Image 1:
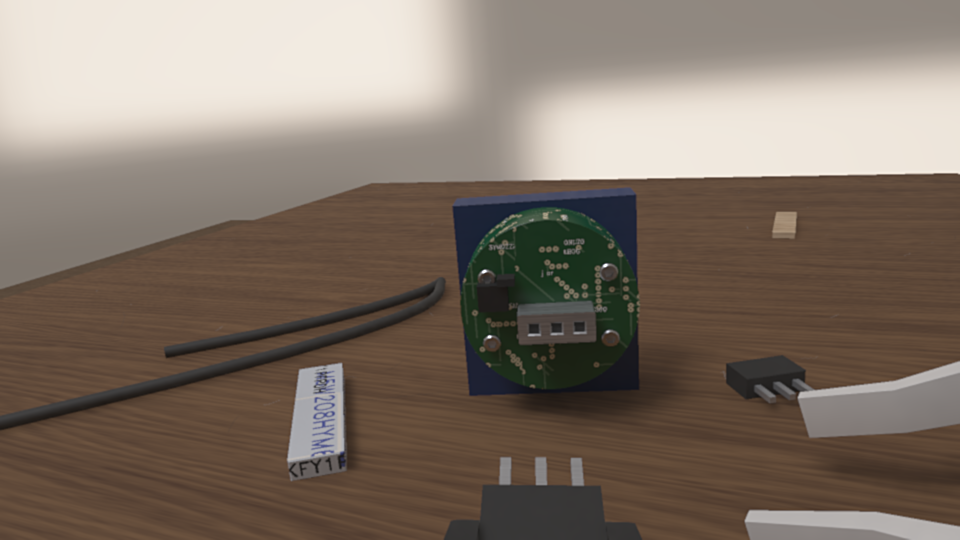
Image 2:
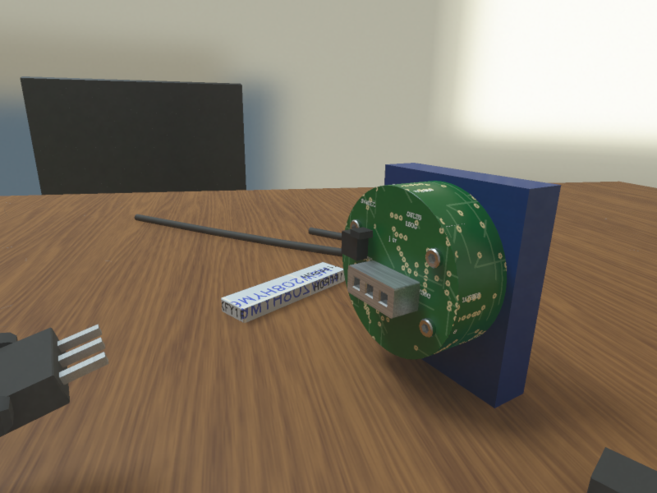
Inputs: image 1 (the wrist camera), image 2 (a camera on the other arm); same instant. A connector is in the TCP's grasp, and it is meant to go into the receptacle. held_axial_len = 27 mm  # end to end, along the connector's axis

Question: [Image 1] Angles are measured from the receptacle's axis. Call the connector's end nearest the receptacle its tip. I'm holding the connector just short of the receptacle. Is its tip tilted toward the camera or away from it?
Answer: Toward the camera.

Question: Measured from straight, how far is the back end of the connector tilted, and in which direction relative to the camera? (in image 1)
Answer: 15°, away from the camera
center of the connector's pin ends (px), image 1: (540, 461)
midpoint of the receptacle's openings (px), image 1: (556, 328)
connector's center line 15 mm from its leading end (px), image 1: (541, 515)
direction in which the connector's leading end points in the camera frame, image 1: [0.06, -0.51, 0.86]
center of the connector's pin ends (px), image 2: (103, 342)
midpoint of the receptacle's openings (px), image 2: (368, 290)
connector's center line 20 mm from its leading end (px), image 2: (20, 380)
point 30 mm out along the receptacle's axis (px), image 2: (295, 308)
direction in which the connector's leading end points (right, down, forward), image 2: [0.83, -0.38, 0.41]
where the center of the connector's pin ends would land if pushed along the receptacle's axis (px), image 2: (358, 283)
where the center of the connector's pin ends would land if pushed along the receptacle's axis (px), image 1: (538, 328)

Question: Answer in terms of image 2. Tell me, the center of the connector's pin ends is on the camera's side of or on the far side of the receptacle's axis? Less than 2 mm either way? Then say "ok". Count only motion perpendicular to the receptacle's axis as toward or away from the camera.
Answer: far side

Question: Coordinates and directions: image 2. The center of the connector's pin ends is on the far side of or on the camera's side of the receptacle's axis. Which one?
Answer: far side
